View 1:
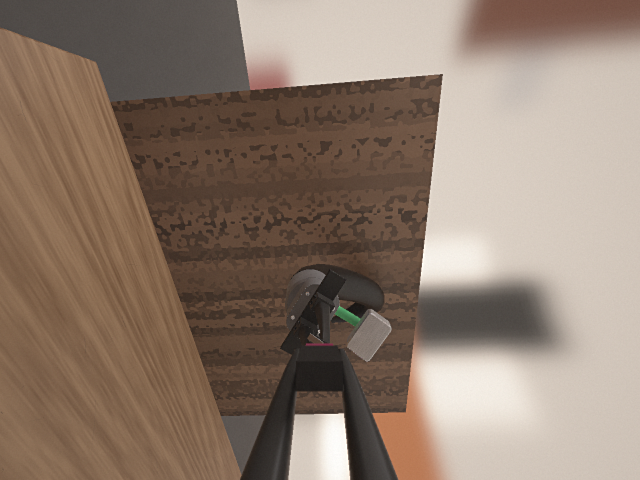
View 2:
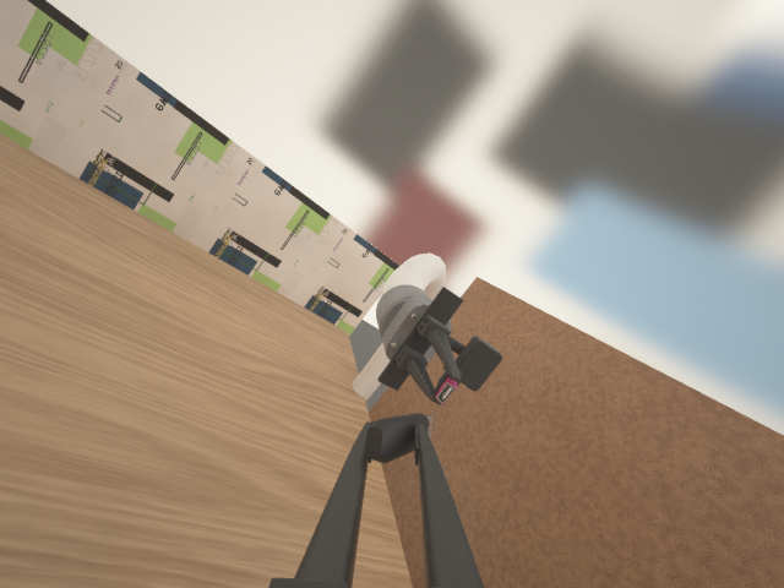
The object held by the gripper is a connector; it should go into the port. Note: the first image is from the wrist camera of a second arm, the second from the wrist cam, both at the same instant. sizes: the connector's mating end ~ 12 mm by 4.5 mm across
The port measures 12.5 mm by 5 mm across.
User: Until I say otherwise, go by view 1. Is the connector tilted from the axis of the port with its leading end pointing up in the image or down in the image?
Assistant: Up
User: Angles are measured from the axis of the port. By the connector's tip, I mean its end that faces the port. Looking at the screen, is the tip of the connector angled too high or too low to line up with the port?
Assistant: Too high
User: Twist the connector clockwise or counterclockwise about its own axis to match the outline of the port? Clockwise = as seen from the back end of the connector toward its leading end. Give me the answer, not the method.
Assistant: Clockwise
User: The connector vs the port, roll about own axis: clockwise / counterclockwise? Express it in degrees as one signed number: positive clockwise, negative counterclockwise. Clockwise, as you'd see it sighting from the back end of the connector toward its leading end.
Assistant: -33
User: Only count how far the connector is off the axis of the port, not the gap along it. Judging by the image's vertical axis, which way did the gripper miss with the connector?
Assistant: Down
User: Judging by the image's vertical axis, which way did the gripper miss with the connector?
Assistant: Down
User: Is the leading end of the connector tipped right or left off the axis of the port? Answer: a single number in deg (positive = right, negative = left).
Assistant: -6
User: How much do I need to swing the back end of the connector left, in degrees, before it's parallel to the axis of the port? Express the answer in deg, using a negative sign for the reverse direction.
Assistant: 6
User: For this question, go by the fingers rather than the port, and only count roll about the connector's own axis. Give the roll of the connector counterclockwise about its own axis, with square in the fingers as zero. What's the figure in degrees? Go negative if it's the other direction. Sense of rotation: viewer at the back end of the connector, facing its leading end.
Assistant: -7
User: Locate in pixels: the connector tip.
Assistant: (315, 340)
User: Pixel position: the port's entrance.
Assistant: (319, 350)
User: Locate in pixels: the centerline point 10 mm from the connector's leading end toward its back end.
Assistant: (316, 342)
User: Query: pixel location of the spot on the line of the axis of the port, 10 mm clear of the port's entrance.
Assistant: (319, 346)
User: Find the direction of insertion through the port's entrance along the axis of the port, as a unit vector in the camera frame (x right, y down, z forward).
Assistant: [0.00, -0.23, -0.97]
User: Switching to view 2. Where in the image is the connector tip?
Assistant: (428, 427)
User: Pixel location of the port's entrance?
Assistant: (445, 393)
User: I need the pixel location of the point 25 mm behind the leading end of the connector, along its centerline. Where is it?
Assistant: (407, 433)
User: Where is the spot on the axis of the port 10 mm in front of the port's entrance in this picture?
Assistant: (444, 398)
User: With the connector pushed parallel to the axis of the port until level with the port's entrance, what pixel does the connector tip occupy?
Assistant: (439, 394)
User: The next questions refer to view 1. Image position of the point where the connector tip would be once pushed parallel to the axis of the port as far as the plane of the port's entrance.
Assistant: (313, 356)
